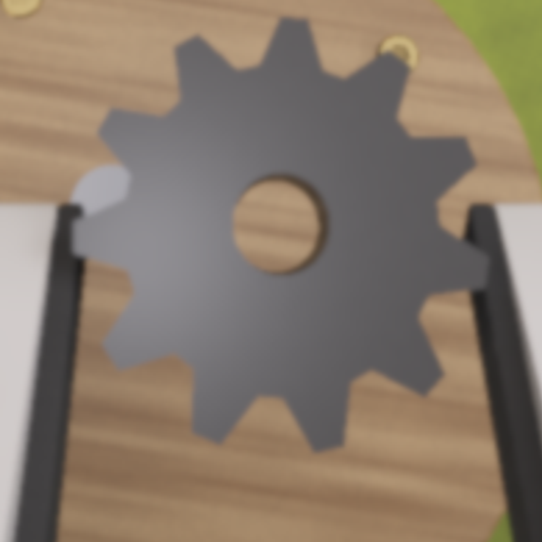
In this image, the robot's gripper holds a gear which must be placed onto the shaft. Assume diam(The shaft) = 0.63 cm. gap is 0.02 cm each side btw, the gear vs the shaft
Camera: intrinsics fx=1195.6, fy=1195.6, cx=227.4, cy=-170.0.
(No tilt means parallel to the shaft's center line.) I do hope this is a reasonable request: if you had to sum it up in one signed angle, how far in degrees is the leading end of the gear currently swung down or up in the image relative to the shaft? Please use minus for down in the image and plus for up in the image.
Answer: -2°
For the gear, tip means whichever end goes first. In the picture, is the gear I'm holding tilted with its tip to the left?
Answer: No
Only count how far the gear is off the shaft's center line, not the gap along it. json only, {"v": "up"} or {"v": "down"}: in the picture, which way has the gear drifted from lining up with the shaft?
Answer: {"v": "down"}
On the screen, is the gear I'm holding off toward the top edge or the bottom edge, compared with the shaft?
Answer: bottom
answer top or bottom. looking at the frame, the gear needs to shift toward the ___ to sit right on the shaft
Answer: top
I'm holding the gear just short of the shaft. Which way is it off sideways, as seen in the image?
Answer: Right.
